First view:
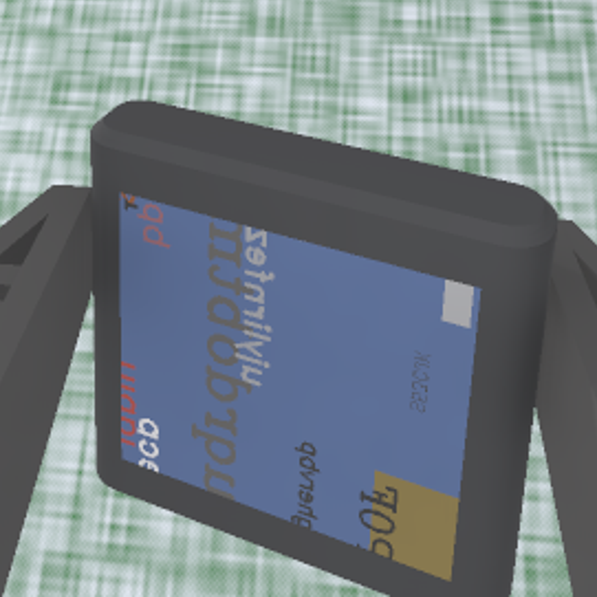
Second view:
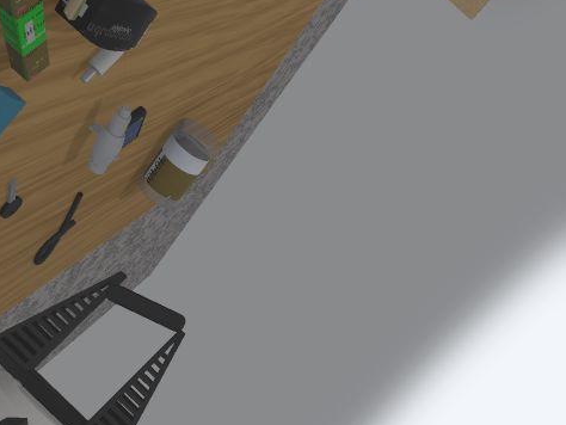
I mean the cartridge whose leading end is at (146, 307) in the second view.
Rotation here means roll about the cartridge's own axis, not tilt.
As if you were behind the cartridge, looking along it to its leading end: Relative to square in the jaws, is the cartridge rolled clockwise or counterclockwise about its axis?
clockwise
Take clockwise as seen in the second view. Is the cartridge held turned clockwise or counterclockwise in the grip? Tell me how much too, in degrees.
counterclockwise, 19 degrees
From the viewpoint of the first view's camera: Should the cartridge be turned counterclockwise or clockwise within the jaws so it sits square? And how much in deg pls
counterclockwise, 19 degrees
